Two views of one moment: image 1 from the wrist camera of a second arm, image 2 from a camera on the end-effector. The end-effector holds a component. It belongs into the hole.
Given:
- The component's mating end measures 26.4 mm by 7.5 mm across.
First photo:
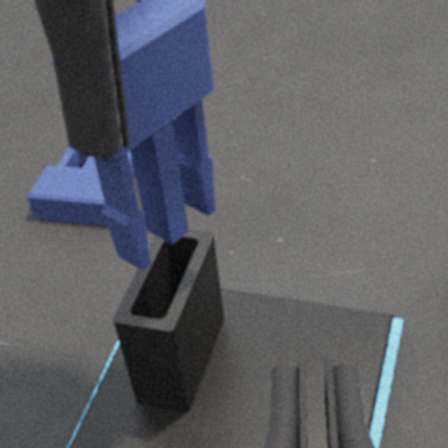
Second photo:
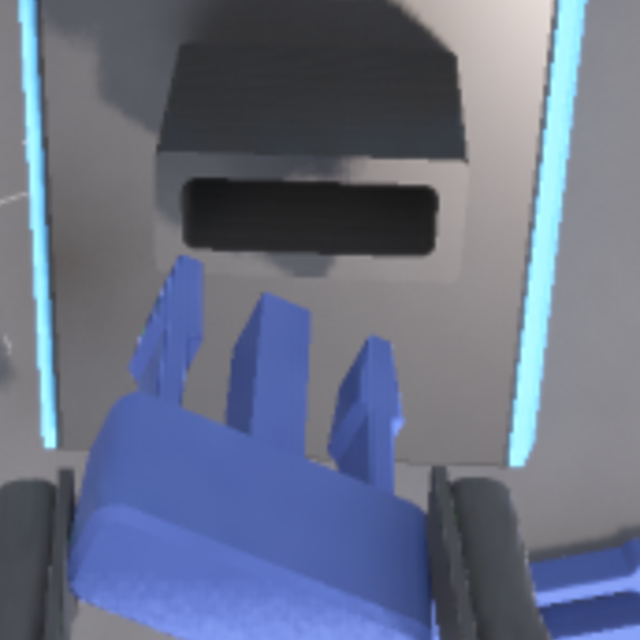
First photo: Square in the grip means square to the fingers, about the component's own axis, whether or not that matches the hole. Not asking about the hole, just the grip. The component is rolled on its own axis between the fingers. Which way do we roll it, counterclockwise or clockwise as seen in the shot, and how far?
Counterclockwise, 24°
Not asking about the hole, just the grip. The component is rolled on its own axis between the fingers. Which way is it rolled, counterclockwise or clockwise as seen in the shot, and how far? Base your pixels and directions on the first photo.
Clockwise, 24°
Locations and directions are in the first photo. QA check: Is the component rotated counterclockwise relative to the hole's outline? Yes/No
No
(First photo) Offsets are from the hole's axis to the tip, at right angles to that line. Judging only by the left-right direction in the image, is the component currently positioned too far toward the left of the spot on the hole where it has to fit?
No
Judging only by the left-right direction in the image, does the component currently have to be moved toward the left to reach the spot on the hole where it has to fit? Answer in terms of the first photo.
Yes
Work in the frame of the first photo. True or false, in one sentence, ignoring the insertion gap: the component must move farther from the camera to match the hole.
True, it must move farther from the camera.
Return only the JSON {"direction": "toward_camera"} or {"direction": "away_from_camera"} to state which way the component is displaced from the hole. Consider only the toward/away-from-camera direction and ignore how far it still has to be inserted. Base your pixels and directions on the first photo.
{"direction": "toward_camera"}
